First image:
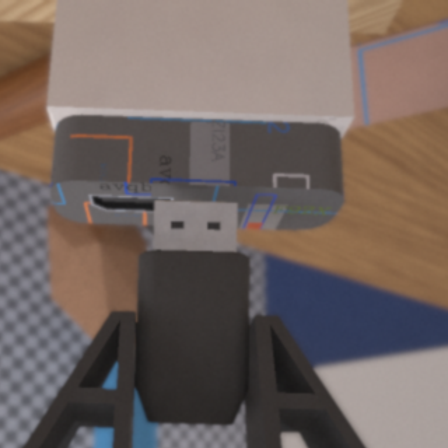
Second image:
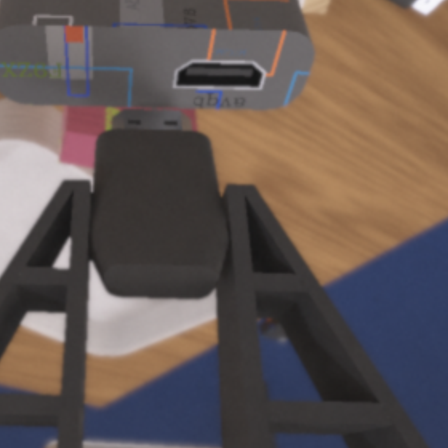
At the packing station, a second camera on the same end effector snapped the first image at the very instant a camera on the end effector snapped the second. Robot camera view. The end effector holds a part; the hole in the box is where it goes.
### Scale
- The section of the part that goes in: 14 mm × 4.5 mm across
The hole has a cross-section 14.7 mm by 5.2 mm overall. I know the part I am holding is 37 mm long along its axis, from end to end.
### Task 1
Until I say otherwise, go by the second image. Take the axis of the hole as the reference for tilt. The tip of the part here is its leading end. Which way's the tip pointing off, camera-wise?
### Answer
Away from the camera.
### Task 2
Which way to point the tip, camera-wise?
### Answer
Toward the camera.
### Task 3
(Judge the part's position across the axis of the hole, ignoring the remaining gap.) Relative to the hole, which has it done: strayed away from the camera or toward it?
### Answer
away
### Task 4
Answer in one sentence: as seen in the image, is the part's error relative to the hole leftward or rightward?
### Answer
Its error is leftward.
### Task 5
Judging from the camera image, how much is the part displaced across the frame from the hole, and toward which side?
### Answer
12.6 mm toward the left
